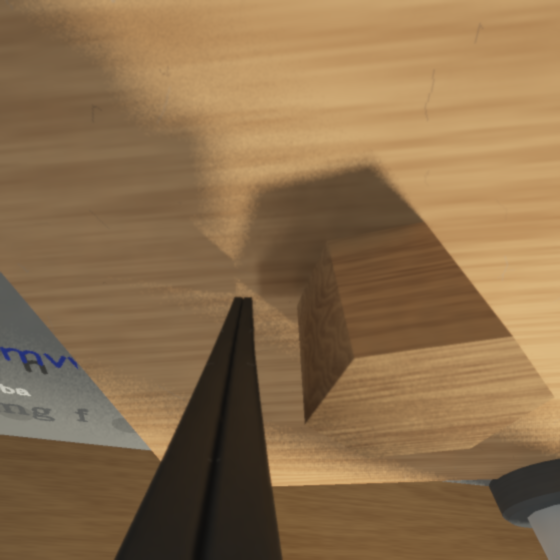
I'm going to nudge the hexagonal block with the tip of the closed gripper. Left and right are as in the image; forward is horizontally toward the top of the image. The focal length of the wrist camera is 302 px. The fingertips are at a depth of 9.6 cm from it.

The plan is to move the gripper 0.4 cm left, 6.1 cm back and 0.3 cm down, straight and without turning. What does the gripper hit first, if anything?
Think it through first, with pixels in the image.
Path of the gripper's tip: (244, 310) to (247, 401)
Height above the table: 1.2 cm to 0.9 cm
Nothing is in the way.
Answer: Nothing

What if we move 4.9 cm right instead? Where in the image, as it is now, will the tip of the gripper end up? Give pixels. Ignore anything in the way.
(398, 310)
